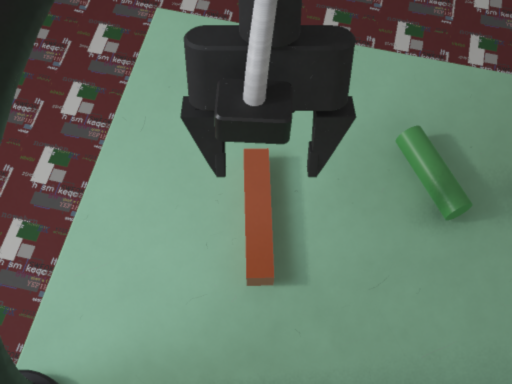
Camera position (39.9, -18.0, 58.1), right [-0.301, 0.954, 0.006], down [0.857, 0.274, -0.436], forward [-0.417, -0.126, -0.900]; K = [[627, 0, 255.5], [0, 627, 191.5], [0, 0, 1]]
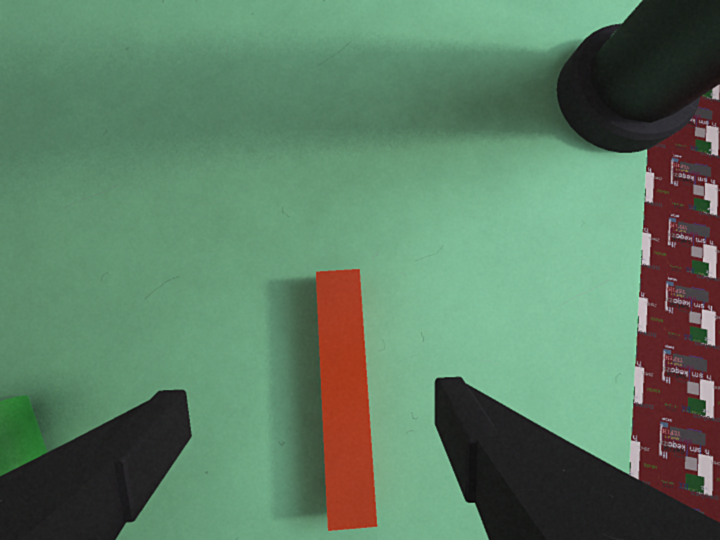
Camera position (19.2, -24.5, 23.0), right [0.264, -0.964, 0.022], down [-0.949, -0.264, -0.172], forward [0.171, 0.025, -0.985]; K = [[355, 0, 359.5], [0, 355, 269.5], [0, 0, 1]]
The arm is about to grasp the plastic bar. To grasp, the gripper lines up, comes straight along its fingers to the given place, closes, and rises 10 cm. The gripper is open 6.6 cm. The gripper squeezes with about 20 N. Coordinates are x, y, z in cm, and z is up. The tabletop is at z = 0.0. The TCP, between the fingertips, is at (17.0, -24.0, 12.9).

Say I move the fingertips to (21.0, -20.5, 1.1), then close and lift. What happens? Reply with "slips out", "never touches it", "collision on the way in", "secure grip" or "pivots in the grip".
collision on the way in

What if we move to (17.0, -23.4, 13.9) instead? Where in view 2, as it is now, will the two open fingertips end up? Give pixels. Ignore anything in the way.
(147, 416) and (419, 402)

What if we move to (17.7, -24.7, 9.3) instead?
(255, 377) and (433, 369)

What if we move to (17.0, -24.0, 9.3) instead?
(233, 391) and (412, 383)

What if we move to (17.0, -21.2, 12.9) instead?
(91, 385) and (336, 374)

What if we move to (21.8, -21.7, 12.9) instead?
(171, 223) and (395, 216)

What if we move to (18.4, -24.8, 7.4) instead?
(276, 356) and (429, 349)

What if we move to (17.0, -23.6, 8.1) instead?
(234, 383) and (397, 376)
